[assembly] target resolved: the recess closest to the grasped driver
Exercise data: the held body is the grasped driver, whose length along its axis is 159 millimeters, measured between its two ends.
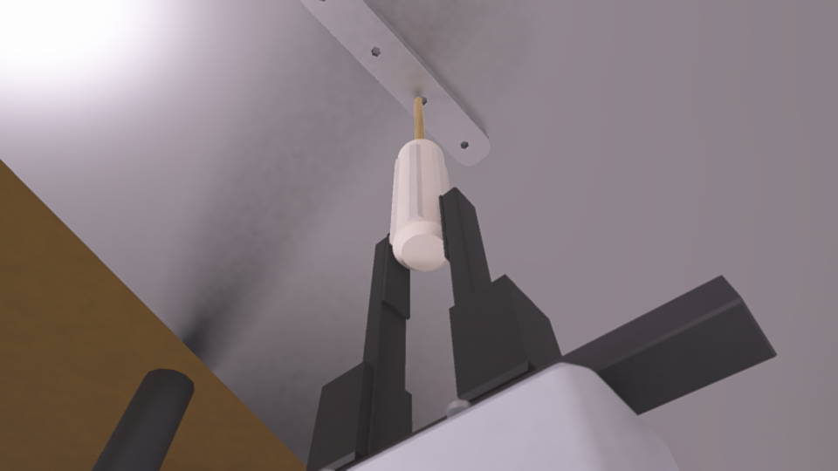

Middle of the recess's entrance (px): (422, 101)
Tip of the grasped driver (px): (418, 100)
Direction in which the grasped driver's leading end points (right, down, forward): [-0.01, -0.56, 0.83]
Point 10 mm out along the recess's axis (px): (423, 106)
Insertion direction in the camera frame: [-0.02, -0.56, 0.83]
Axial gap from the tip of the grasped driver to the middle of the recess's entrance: 7 mm
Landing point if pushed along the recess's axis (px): (418, 97)
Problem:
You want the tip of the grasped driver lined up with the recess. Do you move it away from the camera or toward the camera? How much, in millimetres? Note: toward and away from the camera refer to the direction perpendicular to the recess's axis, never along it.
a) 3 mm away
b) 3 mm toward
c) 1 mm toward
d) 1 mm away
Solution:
a
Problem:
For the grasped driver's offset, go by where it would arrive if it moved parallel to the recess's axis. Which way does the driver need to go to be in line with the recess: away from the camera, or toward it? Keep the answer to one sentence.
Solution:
It needs to go away from the camera.
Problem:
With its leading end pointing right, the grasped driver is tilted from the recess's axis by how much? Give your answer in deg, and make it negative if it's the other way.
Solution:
1
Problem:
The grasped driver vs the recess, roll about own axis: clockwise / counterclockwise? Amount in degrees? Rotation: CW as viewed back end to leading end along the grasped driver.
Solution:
Unclear from this view: somewhere between 8 deg clockwise and 21 deg counterclockwise. A closer look or another angle would help.
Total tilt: 1 deg
